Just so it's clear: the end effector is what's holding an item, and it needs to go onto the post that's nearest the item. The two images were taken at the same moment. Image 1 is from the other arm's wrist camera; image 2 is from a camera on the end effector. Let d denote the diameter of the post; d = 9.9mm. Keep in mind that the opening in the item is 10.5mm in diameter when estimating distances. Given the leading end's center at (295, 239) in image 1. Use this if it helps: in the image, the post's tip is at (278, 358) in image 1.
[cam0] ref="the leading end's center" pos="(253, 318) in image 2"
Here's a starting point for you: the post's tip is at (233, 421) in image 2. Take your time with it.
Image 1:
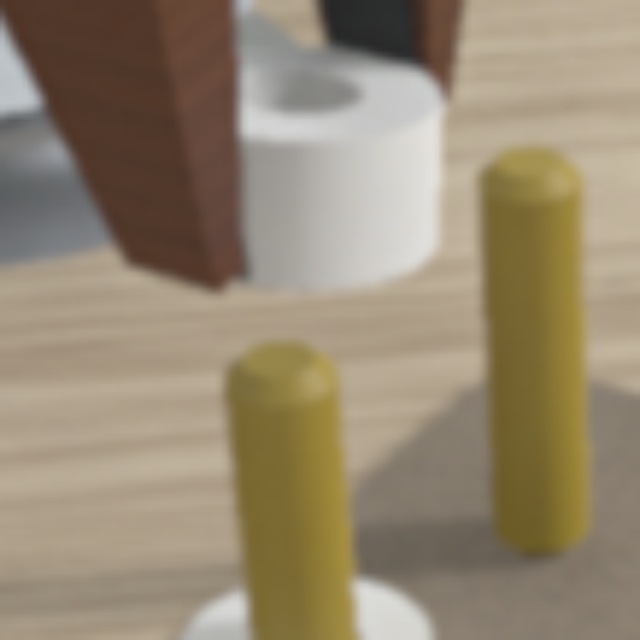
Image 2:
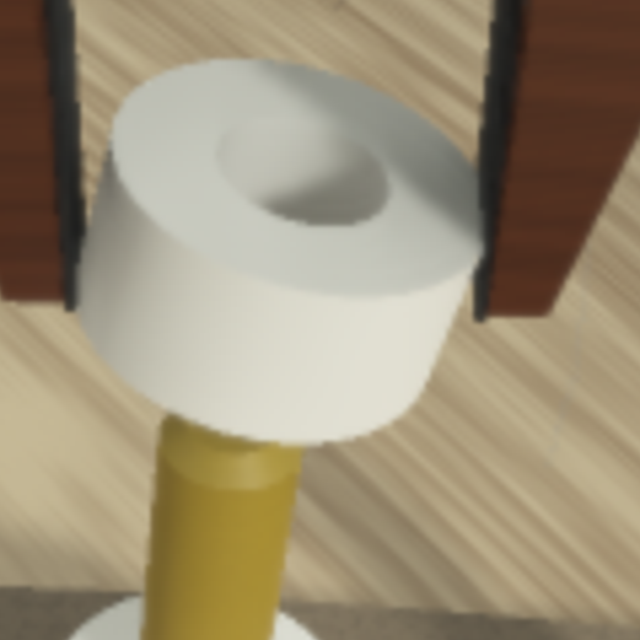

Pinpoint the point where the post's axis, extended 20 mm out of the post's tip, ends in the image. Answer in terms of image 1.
(258, 139)
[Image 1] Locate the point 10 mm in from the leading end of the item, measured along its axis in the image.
(297, 120)
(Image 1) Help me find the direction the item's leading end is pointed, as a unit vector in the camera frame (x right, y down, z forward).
[-0.05, 0.85, 0.52]
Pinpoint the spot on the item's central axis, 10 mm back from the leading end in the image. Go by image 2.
(293, 200)
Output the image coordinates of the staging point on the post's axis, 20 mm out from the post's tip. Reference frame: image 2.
(263, 190)
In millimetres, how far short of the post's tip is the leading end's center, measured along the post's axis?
11.7 mm
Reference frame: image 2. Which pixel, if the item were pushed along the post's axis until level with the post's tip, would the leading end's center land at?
(236, 448)
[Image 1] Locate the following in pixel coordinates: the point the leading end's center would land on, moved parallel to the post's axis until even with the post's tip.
(306, 364)
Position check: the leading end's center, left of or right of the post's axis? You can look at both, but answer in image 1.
right
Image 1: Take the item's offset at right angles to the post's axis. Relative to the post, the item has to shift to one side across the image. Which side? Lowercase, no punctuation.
left
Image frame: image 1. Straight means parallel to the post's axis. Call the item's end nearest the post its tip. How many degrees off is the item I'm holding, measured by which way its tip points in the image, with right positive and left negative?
-5.5°
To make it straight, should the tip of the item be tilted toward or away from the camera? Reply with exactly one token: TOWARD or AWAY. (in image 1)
AWAY
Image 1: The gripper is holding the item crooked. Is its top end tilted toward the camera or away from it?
away
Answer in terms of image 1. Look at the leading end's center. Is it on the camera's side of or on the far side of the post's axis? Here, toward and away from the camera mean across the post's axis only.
camera's side
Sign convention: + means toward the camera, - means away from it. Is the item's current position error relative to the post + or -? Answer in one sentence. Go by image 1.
The error is +.
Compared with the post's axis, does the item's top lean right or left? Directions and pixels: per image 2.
right
